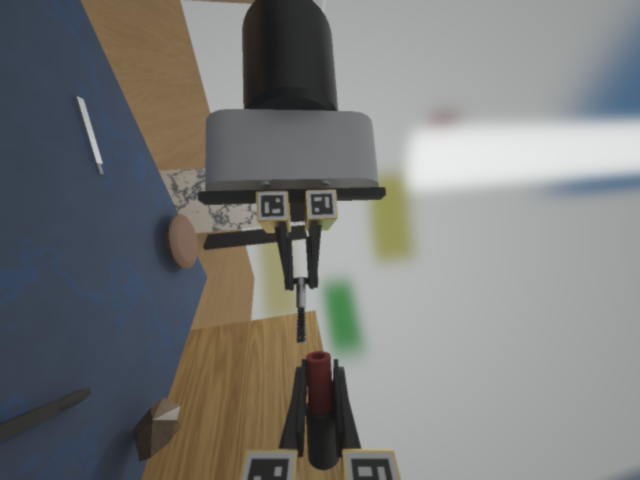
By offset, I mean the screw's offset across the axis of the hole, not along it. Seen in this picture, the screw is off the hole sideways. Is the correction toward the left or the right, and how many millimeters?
Toward the right, 9 mm

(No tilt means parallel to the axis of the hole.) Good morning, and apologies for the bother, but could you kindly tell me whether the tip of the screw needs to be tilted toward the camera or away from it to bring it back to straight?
Away

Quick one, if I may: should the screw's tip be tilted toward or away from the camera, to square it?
Away

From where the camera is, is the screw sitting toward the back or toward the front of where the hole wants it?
back

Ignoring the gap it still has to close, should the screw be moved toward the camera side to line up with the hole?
Yes

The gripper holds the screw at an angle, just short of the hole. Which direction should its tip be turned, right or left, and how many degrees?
Right, 3 degrees

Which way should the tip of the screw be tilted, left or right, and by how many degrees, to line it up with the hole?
Right, 3 degrees
